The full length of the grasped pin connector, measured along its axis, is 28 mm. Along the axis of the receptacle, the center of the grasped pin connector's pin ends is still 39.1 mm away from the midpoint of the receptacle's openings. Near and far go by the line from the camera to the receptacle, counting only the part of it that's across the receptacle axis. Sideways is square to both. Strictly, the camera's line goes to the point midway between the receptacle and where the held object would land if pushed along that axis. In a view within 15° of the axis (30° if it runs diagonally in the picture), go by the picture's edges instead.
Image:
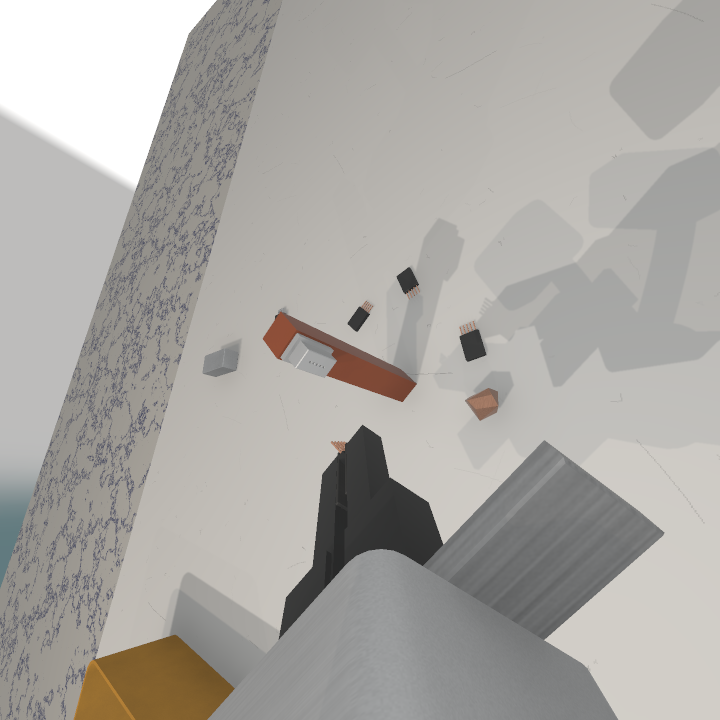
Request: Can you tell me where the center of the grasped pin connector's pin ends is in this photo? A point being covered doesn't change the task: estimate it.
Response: (337, 441)
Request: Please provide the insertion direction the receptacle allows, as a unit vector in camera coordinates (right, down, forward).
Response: [-0.53, -0.56, 0.64]
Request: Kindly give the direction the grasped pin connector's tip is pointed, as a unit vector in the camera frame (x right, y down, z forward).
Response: [-0.64, -0.56, 0.53]
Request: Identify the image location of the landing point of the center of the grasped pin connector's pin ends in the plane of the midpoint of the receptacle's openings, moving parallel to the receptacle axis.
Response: (300, 389)
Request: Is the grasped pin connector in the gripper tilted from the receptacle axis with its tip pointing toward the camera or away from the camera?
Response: Toward
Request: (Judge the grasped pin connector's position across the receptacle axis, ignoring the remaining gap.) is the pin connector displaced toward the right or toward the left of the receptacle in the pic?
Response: toward the left
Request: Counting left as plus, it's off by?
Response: 15.0 mm
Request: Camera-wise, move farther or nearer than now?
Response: Nearer
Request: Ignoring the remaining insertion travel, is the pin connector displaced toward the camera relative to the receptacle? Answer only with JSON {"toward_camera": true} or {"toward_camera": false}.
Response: {"toward_camera": false}
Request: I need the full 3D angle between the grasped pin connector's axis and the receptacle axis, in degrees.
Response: 8
